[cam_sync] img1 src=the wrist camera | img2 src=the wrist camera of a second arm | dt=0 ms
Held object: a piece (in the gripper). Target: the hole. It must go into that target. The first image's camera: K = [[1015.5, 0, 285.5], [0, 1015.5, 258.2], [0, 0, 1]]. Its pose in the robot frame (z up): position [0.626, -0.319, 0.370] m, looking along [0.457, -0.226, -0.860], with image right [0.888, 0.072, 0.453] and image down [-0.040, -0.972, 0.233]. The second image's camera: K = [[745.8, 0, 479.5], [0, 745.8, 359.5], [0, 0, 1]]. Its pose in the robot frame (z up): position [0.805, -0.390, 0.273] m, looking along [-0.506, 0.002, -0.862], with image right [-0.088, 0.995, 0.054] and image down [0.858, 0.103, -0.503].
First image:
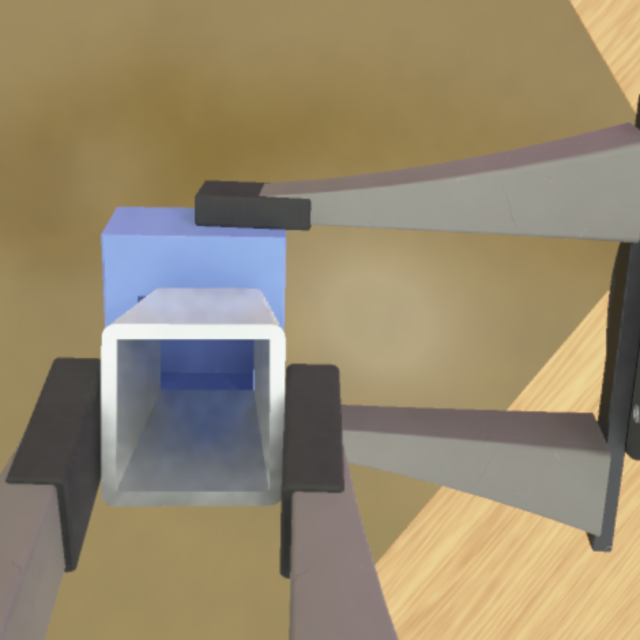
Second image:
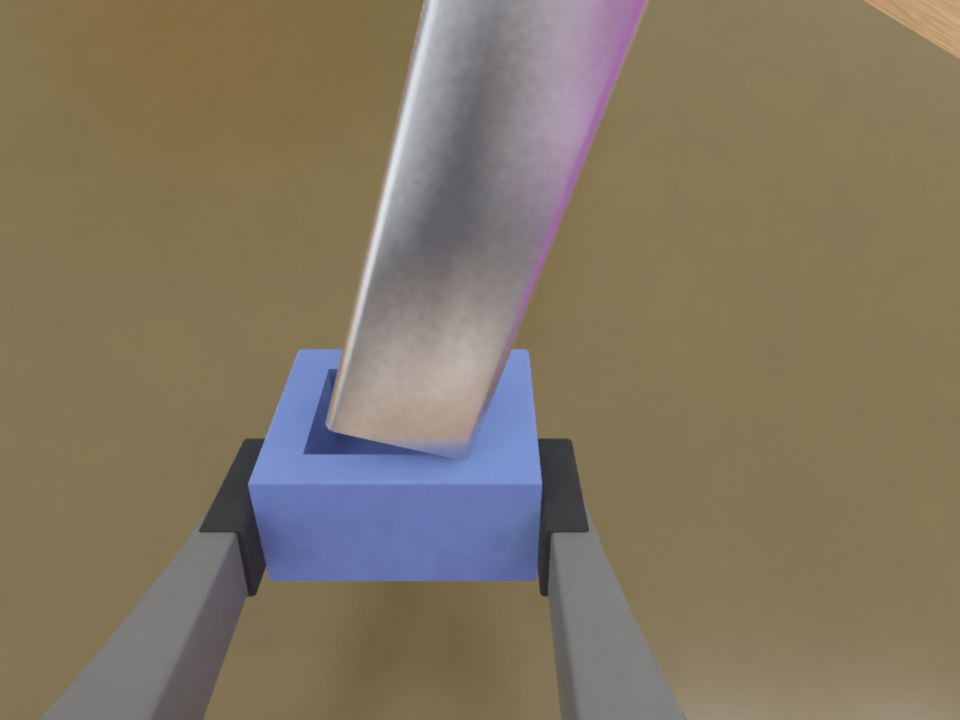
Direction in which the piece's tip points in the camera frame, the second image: [-0.29, 0.78, 0.56]
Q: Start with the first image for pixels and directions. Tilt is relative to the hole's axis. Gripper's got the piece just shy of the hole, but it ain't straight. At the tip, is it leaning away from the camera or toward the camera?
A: Away
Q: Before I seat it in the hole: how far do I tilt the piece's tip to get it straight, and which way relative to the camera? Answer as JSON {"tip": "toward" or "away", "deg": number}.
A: {"tip": "toward", "deg": 16.8}
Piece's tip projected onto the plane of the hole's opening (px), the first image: (208, 336)
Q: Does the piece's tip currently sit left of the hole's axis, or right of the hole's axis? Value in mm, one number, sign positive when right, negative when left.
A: +2.6
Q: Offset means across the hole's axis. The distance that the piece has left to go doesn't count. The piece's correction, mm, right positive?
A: -2.6 mm
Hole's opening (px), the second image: (387, 408)
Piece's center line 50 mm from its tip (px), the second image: (468, 190)
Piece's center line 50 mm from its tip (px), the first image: (202, 368)
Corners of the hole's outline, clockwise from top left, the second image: (328, 368), (459, 368), (456, 454), (302, 454)
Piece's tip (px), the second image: (404, 399)
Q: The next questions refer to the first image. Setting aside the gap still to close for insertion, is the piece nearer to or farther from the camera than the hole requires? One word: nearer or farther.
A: nearer
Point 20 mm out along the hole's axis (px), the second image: (381, 331)
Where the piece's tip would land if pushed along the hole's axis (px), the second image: (405, 417)
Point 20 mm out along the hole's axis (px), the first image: (190, 381)
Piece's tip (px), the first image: (207, 343)
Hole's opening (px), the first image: (196, 350)
